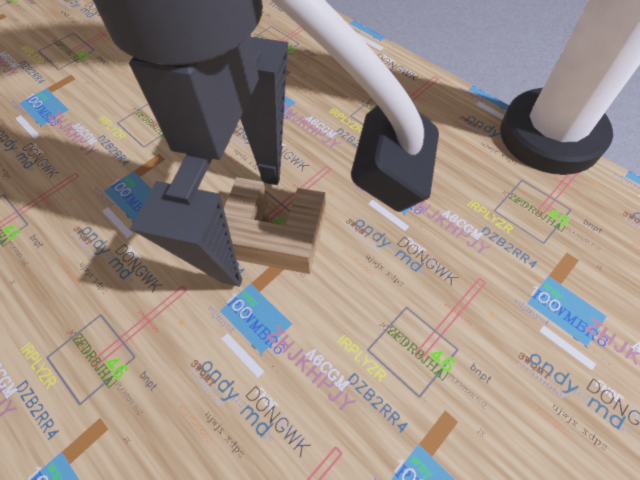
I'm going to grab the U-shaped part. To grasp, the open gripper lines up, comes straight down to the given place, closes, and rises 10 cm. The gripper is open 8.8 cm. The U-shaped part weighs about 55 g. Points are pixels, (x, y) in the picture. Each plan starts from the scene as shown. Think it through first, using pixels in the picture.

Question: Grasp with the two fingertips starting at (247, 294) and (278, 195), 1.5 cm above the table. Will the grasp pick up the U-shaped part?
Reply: Way in: clear.
The fingers overlap it by 1.3 cm from their tips.
Width at the pads: 2.2 cm
Once gripped, the pads press on it head-on.
Weight: about 55 g
Center of mass: (271, 228), 1.4 cm horizontally from the middle of where it's gripped
The pads can hold that.
Answer: Yes.

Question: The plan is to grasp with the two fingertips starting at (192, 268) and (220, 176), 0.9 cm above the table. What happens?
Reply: Way in: clear.
Between the pads: nothing. They close 0.8 cm to the side of it.
Answer: The fingers miss it, and close on air.

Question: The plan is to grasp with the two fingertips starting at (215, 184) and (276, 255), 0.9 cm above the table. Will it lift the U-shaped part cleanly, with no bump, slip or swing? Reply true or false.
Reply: Way in: a finger hits the U-shaped part at (281, 238).
Answer: false

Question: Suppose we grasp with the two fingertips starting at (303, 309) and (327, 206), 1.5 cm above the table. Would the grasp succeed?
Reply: Way in: a finger hits the U-shaped part at (324, 196).
Answer: No.

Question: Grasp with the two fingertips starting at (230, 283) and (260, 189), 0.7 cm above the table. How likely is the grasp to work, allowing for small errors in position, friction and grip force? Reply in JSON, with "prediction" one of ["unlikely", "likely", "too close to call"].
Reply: Way in: clear.
The fingers overlap it by 2.1 cm from their tips.
Width at the pads: 5.8 cm
Once gripped, the pads press on it head-on.
Weight: about 55 g
Center of mass: (271, 228), 2.0 cm horizontally from the middle of where it's gripped
The pads can hold that.
Answer: {"prediction": "likely"}
